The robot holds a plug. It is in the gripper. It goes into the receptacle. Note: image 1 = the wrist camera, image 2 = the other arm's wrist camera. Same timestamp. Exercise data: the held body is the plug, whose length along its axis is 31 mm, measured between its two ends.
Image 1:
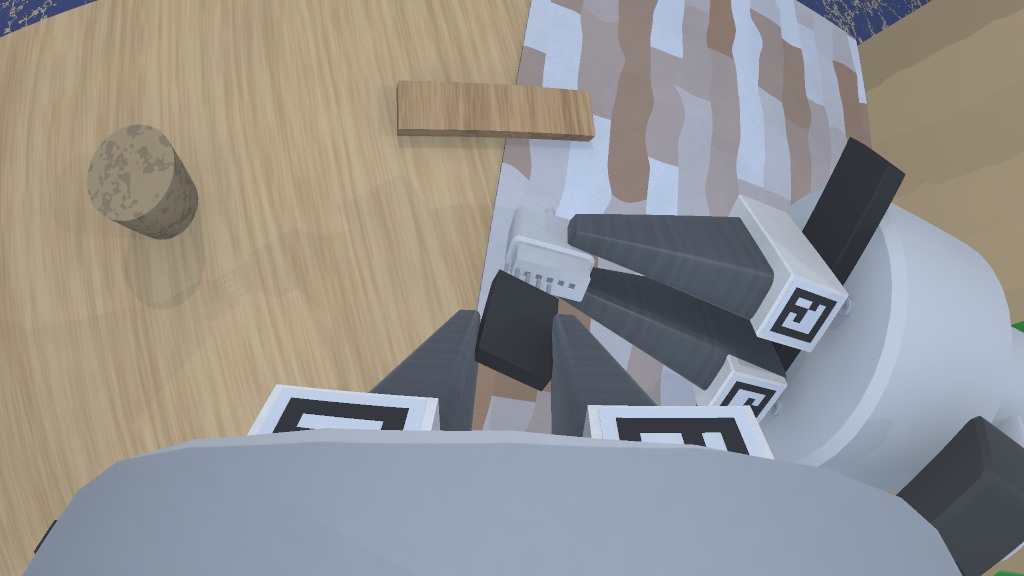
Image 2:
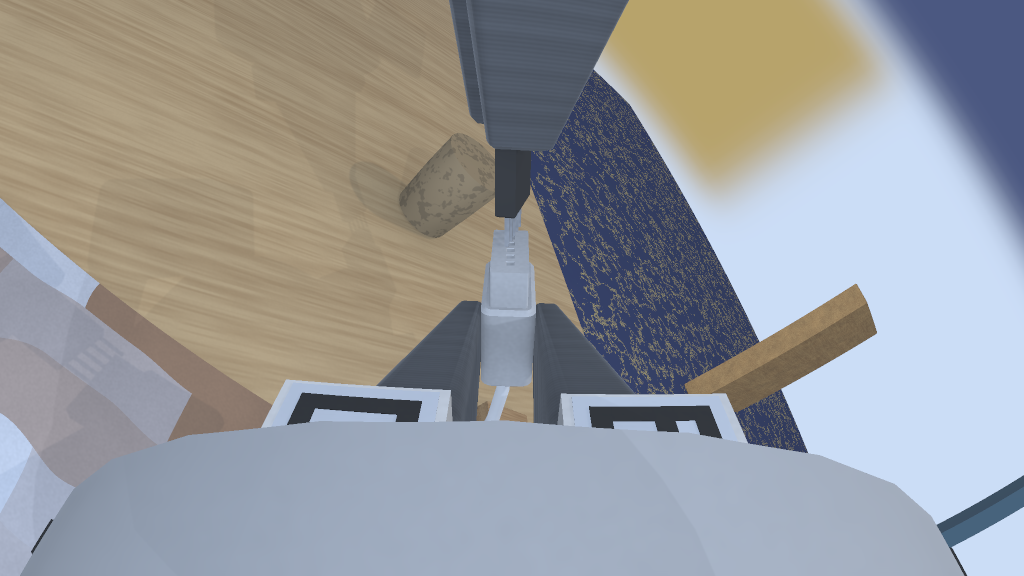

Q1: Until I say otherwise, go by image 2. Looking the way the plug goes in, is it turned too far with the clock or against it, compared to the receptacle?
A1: With it

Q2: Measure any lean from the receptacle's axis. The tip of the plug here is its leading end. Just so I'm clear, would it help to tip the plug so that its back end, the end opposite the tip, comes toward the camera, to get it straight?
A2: Yes

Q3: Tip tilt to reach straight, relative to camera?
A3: 4° away from the camera.

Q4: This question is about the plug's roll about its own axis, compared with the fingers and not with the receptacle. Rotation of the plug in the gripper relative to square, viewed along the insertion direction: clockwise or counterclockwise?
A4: Clockwise

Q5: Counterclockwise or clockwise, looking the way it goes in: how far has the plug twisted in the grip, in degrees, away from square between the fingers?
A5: clockwise, 25 degrees

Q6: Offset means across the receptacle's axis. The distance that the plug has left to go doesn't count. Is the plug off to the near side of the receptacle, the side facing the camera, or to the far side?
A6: far
